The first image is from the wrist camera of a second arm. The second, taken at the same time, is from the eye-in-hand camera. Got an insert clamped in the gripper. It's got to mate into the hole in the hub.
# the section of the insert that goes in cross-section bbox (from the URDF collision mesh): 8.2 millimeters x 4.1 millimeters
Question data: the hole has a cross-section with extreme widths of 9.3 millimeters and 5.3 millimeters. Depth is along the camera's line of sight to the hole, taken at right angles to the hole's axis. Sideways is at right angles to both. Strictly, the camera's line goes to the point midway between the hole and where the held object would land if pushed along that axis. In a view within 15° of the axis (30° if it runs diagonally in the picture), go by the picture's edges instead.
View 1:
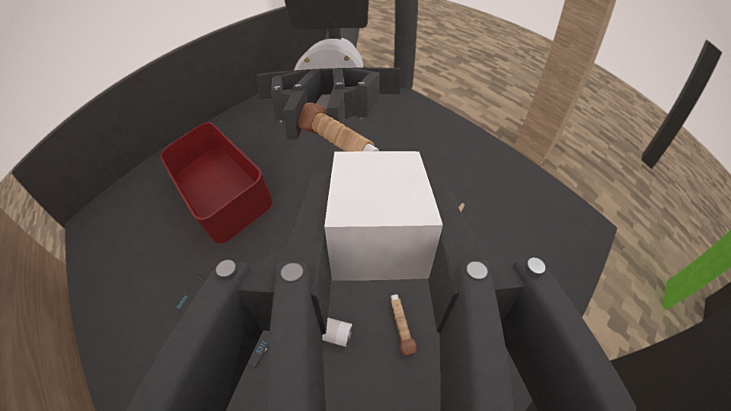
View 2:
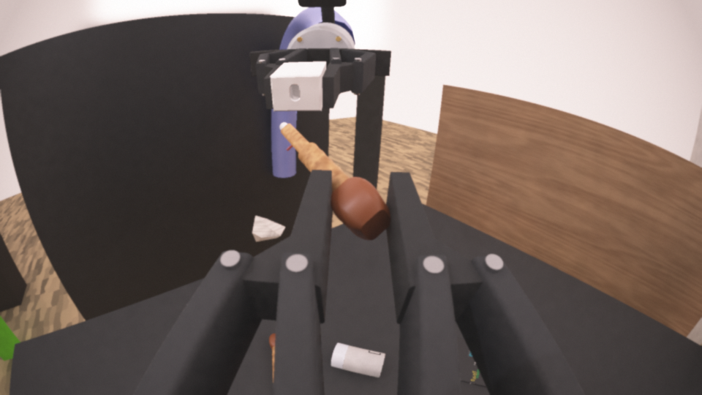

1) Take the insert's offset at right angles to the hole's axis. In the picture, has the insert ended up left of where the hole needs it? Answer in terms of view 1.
Yes
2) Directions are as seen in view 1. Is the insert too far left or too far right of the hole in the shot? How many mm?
Left, 0.9 mm
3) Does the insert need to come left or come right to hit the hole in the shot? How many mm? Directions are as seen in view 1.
Right, 0.9 mm
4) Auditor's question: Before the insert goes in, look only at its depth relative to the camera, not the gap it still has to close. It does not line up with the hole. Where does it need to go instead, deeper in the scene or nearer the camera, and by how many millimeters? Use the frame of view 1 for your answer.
Nearer the camera, 9.0 mm
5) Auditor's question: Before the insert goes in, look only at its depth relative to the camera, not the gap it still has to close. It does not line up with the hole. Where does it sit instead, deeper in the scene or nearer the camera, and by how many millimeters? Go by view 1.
Deeper in the scene, 9.0 mm
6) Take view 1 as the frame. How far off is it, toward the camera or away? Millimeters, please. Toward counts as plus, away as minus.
-9.0 mm
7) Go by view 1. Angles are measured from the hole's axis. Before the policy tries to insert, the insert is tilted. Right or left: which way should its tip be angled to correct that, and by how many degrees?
Left, 33 degrees
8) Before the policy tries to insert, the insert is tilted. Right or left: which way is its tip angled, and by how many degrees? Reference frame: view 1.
Right, 33 degrees
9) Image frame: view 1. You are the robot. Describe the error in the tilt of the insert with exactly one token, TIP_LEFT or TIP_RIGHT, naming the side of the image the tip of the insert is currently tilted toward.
TIP_RIGHT
